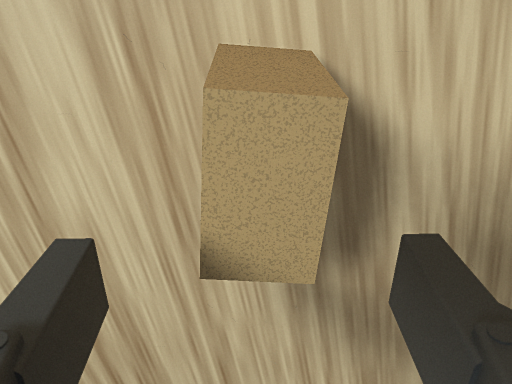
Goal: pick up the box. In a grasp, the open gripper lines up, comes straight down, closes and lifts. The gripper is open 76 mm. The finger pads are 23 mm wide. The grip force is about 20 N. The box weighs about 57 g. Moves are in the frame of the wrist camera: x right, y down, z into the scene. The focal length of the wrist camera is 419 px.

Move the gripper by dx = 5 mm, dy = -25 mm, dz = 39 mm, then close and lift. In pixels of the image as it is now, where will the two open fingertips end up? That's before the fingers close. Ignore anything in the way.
(156, 181) and (371, 179)

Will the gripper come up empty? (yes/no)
yes
